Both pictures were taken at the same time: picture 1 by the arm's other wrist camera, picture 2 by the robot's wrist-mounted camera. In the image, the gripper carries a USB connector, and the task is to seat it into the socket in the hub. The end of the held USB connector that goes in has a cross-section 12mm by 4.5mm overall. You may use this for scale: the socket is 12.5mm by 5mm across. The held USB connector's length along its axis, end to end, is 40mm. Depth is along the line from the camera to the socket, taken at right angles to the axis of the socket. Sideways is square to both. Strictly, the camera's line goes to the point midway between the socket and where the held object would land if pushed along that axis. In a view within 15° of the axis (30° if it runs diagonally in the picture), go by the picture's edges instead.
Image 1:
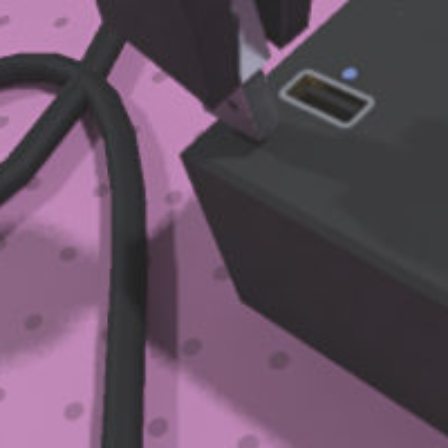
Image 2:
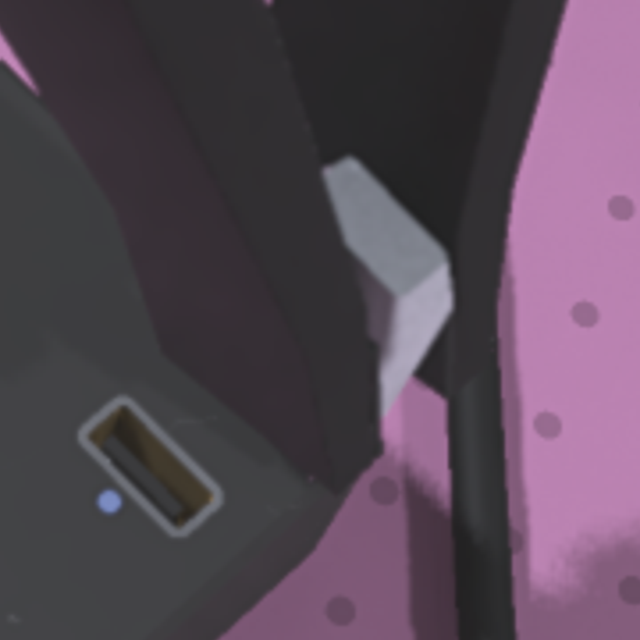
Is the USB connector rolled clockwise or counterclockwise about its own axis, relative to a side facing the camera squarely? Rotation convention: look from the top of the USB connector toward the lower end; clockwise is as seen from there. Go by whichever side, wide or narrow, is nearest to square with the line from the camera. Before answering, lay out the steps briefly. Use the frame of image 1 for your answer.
Across its lower end, its midline runs from (230, 126) to (252, 107)
Square to the camera, that would run from (226, 122) to (256, 111)
So it's rolled about 30° counterclockwise
Answer: counterclockwise
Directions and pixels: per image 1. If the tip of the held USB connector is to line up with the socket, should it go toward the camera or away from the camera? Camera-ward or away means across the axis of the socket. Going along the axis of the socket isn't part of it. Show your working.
Image 1: lower end at (241, 117), socket at (326, 98)
Image 2: lower end at (281, 423), socket at (150, 466)
Let g be the gap along the axis, d the offset away from image 1's camera, and s the offset to the right in image 1
s ≈ -12.3 mm
In image 1 it looks 0.8 mm out along the axis: 0.74 g + 0.68 d + 0.03 s = 0.8
In image 2 it looks 7.5 mm out along the axis: 0.35 g - 0.84 d - 0.41 s = 7.5
Solving: g = 3.1 mm, d = -1.6 mm
Answer: away
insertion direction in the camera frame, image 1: [0.30, 0.67, 0.68]
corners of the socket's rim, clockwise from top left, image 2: (84, 435), (123, 402), (216, 497), (178, 531)
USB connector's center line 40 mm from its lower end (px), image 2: (373, 229)
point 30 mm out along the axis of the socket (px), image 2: (192, 337)
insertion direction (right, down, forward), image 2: [-0.15, 0.28, 0.95]
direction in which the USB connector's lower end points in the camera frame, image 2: [-0.15, 0.28, 0.95]
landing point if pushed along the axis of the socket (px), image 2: (275, 435)
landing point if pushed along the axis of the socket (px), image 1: (247, 131)
